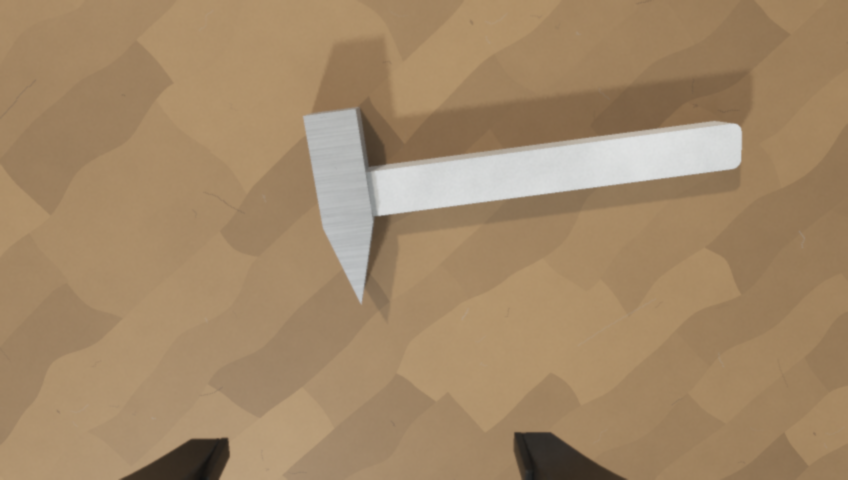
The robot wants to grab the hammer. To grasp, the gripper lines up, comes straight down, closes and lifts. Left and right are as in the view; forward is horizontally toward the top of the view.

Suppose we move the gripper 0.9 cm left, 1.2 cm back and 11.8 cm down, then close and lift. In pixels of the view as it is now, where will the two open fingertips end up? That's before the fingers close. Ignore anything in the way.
[285, 315] and [447, 312]

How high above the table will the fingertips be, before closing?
1.1 cm

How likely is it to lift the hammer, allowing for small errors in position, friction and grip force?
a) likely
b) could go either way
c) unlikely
c

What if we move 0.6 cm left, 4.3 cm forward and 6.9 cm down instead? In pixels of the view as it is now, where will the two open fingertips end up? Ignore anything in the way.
[259, 219] and [467, 217]

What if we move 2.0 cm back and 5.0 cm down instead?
[275, 413] and [486, 409]

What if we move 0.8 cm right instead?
[261, 445] and [543, 440]

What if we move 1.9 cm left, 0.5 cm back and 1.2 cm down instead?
[175, 436] and [438, 431]
